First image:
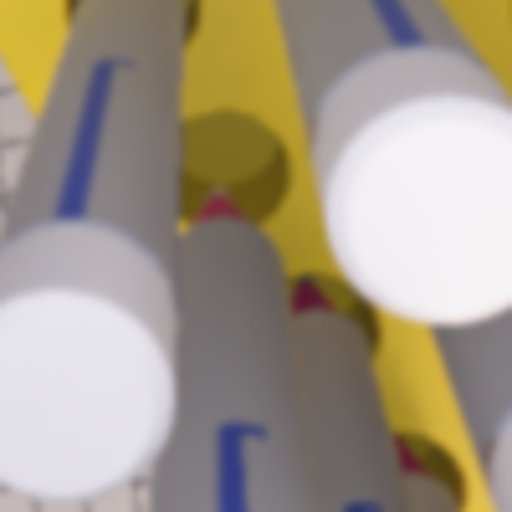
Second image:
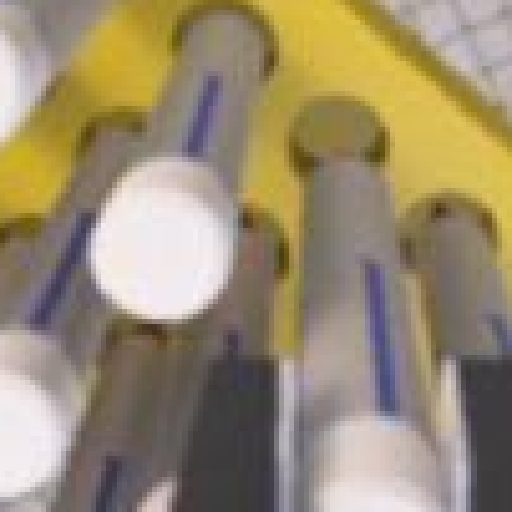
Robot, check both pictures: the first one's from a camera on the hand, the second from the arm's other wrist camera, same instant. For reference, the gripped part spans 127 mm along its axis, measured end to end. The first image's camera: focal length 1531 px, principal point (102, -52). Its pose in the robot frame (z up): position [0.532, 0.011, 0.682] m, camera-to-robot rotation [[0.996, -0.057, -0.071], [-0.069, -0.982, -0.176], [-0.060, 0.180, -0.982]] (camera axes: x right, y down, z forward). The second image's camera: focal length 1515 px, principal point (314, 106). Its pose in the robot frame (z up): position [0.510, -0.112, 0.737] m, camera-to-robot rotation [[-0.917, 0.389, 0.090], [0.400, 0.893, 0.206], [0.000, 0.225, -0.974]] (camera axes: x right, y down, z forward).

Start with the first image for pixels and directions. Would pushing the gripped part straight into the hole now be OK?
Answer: Yes. It's lined up and straight, so slide it straight in.
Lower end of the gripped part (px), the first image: (219, 191)
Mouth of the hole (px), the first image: (225, 173)
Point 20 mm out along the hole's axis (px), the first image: (228, 230)
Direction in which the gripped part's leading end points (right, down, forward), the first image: [0.06, -0.18, 0.98]
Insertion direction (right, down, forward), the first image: [0.06, -0.18, 0.98]
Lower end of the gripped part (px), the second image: (343, 152)
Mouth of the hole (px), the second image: (338, 145)
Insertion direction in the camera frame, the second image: [0.00, -0.23, 0.97]
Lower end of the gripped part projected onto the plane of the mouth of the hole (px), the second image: (342, 143)
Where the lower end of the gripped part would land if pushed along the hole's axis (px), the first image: (218, 174)
